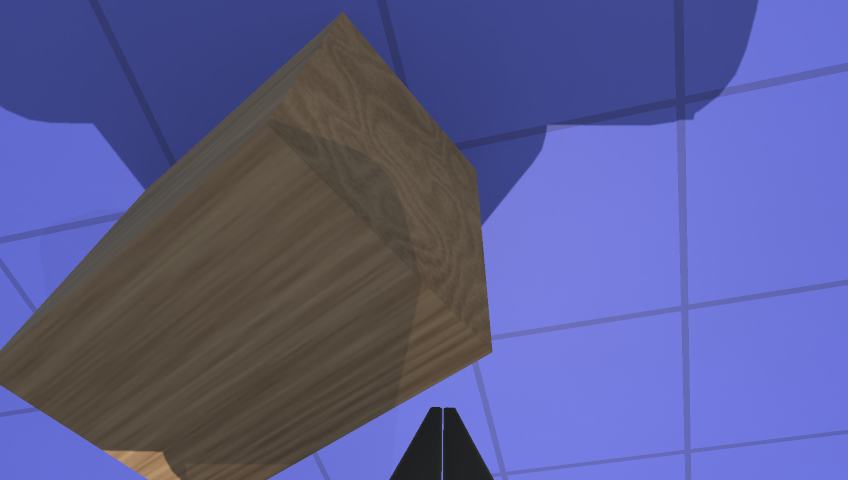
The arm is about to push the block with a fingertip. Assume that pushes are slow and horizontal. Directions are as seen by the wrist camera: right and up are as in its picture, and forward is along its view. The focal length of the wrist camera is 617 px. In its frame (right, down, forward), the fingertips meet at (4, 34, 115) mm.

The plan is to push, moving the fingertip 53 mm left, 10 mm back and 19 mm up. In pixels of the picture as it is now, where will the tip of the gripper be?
(134, 325)

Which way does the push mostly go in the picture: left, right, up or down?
left

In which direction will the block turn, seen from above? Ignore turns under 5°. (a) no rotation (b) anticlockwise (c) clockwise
c

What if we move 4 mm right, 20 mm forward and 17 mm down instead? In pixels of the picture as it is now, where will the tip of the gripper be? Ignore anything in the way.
(457, 472)

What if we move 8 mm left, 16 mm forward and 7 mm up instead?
(404, 368)
